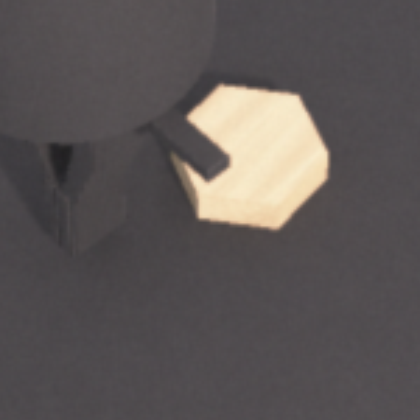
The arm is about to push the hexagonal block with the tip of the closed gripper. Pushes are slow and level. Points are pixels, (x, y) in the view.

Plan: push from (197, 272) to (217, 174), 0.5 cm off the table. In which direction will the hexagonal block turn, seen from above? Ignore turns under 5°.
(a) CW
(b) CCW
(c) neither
a
